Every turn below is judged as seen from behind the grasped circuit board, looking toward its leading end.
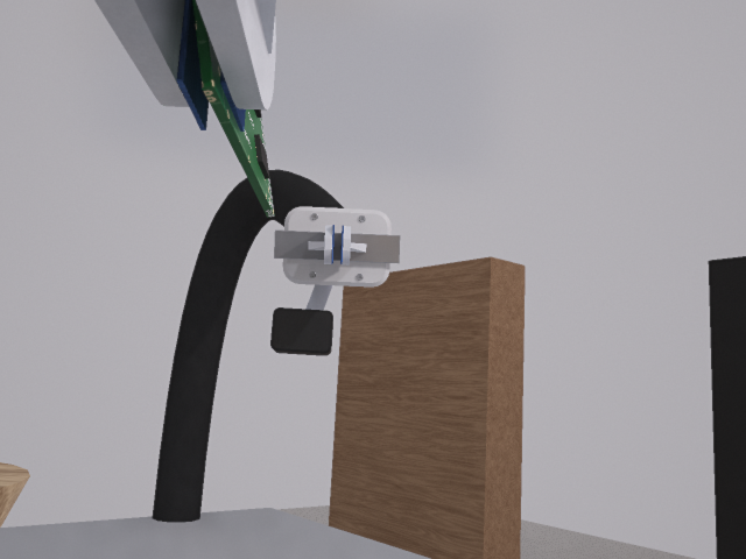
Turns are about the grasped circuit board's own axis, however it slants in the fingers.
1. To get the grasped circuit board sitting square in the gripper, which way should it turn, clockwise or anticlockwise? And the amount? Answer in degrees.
clockwise, 10.2 deg

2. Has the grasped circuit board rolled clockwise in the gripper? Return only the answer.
no
